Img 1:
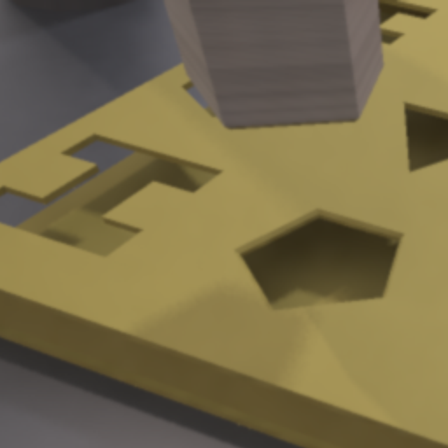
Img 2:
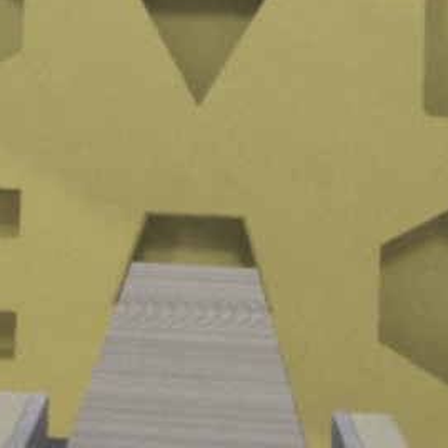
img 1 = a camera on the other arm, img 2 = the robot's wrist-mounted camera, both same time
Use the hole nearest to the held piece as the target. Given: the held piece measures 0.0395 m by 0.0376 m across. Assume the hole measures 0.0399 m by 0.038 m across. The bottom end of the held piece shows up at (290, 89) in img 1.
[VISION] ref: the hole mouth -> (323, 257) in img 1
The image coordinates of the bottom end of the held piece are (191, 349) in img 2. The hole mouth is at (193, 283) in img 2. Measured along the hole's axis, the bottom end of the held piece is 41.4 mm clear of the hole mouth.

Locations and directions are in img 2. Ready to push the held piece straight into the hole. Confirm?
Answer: Yes. It's lined up and straight, so slide it straight in.
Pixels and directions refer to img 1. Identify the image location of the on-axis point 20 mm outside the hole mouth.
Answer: (308, 184)
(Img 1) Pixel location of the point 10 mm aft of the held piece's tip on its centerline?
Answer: (280, 37)
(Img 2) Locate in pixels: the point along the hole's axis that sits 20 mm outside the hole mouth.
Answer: (192, 311)
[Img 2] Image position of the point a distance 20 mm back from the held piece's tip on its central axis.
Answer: (189, 398)
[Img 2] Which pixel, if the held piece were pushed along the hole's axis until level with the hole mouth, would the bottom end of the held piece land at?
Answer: (193, 283)
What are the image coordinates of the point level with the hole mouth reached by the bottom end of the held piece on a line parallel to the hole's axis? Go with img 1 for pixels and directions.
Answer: (323, 257)
